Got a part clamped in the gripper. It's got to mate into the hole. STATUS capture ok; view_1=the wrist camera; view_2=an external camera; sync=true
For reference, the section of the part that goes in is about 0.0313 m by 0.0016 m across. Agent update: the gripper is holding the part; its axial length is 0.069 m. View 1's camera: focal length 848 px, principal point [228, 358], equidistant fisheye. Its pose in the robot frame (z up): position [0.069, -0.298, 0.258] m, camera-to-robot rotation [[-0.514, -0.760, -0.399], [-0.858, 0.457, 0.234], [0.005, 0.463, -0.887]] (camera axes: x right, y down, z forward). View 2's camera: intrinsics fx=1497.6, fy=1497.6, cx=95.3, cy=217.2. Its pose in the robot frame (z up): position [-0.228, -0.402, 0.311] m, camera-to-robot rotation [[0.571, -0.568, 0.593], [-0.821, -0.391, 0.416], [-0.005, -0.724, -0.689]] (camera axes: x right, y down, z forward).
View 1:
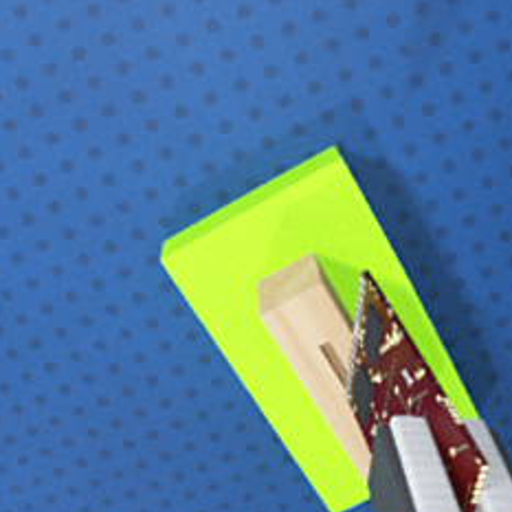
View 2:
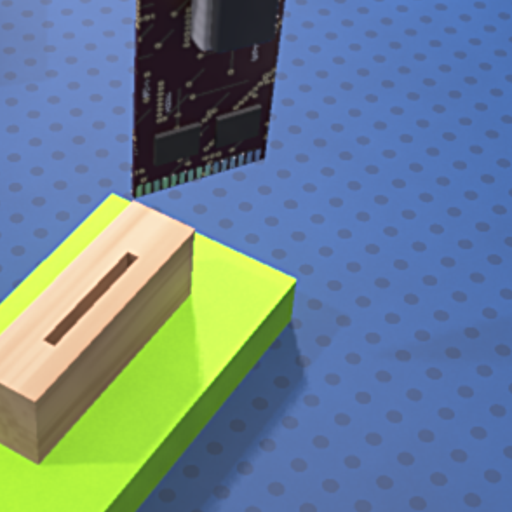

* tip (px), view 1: [356, 333]
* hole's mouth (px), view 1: [353, 392]
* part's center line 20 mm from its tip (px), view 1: [380, 381]
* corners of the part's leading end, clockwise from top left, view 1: [361, 269], [368, 269], [350, 393], [344, 393]
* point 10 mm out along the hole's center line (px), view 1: [358, 412]
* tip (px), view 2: [198, 176]
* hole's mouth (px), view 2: [92, 297]
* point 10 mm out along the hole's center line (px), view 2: [91, 265]
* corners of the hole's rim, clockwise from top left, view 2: [127, 251], [139, 257], [54, 346], [42, 340]
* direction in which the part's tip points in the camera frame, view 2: [0.00, 0.63, 0.78]
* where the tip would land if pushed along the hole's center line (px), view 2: [194, 248]
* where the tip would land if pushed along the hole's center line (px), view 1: [343, 293]

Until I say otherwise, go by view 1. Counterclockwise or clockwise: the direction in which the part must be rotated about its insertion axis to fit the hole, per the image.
counterclockwise

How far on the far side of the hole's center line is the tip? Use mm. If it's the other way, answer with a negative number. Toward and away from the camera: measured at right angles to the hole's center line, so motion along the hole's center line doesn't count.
-27.6

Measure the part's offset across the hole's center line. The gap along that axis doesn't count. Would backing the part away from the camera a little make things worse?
No

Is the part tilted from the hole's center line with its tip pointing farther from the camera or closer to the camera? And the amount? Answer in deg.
5° closer

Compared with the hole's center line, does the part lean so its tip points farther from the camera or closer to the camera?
closer

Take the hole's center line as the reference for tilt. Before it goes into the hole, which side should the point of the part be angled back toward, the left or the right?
It should be angled back toward the right.

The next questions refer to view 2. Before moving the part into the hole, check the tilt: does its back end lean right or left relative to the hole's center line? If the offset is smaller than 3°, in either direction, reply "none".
none

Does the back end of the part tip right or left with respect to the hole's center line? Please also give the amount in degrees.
0°
